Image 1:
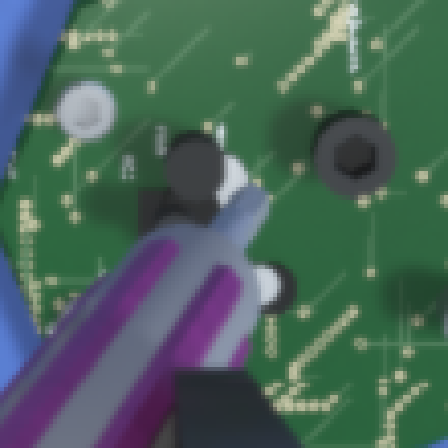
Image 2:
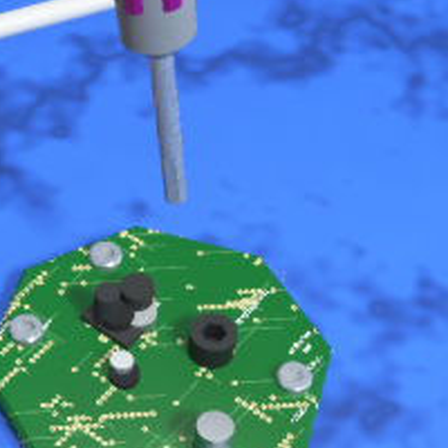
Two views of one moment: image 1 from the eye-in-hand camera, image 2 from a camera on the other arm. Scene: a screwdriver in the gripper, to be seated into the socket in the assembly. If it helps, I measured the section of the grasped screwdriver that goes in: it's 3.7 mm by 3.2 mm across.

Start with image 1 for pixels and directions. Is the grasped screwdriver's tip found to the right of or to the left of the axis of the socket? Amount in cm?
Left, 1.18 cm

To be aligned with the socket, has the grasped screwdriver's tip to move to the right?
Yes

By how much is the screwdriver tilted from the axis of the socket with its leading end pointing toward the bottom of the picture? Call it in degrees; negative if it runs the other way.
-1

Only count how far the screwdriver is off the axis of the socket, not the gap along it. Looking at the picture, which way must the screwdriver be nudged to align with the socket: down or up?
Down

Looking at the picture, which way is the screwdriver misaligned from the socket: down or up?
Up
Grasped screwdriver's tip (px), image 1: (251, 201)
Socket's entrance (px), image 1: (355, 158)
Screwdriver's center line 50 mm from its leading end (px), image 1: (145, 357)
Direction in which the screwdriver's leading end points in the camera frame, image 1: [0.20, -0.27, 0.94]
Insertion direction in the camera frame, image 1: [0.00, -0.25, 0.97]
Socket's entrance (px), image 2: (213, 331)
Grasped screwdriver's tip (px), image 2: (175, 199)
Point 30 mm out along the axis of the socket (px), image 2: (236, 217)
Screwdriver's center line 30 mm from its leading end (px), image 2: (159, 48)
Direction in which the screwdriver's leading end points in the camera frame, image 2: [0.17, 0.64, 0.75]
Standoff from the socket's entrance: 2.51 cm
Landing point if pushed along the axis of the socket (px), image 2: (162, 294)
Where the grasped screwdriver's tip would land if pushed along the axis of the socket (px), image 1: (238, 152)

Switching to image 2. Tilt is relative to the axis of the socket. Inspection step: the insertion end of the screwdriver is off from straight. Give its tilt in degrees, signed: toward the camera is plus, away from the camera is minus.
4°

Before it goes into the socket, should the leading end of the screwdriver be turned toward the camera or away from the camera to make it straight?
away

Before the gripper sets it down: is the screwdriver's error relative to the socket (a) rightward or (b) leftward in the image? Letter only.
b
